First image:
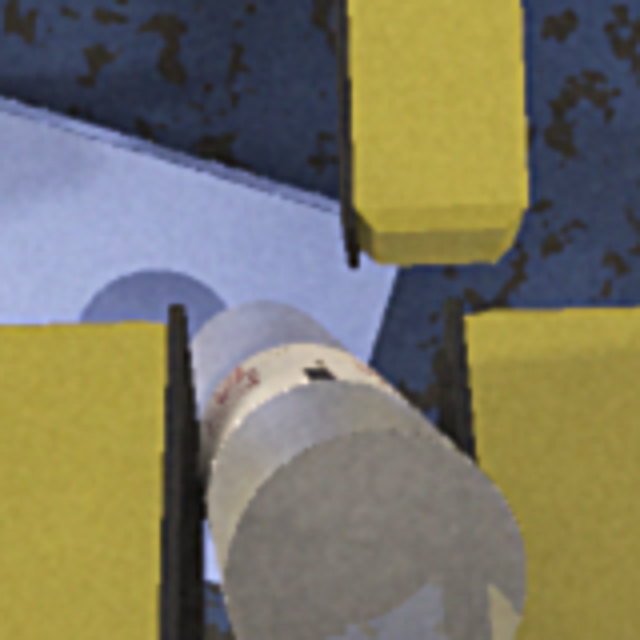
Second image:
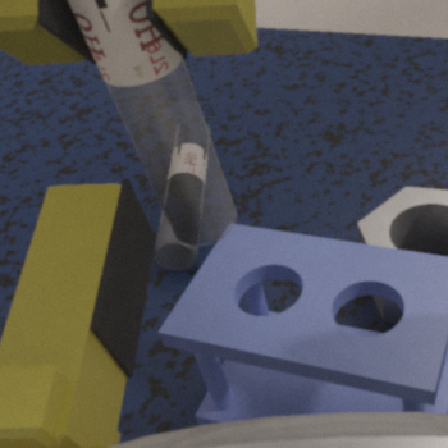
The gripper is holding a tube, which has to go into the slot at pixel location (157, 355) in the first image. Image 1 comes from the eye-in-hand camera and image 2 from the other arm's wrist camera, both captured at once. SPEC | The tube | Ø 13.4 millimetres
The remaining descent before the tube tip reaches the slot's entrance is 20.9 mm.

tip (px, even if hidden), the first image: [262, 380]
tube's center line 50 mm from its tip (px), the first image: [322, 485]
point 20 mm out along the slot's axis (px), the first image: [146, 386]
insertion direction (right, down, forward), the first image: [-0.06, -0.17, 0.98]
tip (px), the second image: [206, 225]
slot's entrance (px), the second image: [268, 289]
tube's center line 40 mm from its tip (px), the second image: [136, 49]
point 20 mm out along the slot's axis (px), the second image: [252, 224]
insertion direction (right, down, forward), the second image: [0.08, 0.75, 0.65]
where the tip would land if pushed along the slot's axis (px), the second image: [227, 293]
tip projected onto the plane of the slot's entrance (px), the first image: [259, 348]
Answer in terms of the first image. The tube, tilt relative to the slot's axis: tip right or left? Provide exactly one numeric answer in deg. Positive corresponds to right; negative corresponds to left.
-3
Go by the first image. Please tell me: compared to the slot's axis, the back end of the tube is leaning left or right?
right
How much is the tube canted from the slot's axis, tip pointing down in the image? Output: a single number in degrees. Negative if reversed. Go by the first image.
1
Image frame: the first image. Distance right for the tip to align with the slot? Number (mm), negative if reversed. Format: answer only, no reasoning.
-10
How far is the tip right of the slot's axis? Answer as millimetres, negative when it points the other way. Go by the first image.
10
